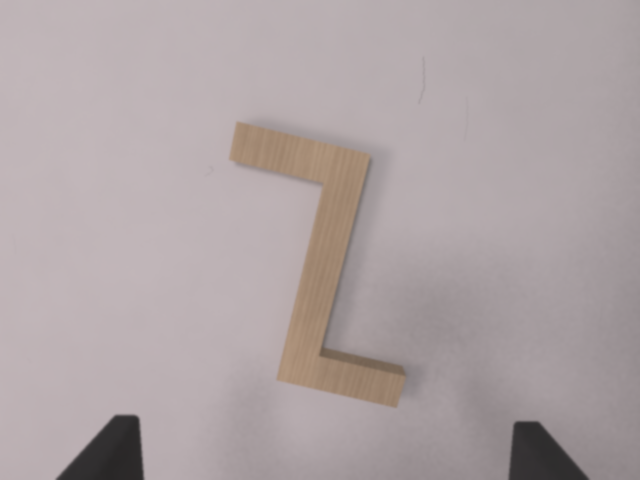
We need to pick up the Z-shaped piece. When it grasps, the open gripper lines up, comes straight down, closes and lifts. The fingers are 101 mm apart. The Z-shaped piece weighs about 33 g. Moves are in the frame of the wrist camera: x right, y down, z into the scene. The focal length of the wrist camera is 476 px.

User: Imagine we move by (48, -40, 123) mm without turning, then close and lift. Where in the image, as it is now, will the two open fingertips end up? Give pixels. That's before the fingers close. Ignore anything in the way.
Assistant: (317, 274) and (507, 276)

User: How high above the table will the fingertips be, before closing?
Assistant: 5 mm

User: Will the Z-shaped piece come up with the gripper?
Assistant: No.
